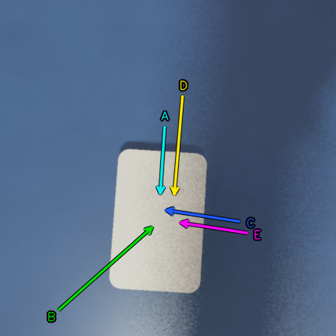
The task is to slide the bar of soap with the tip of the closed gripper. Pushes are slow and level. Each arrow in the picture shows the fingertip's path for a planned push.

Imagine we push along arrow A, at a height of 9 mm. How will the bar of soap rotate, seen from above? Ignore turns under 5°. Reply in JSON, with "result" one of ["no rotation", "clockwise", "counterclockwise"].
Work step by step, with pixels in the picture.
The push goes from (164, 127) to (160, 193).
In the picture, it goes mostly down.
The center of mass is at (159, 220).
The push's line passes through the center of mass.
Pushing down, through the center of mass, slides it with almost no turn.
Answer: {"result": "no rotation"}
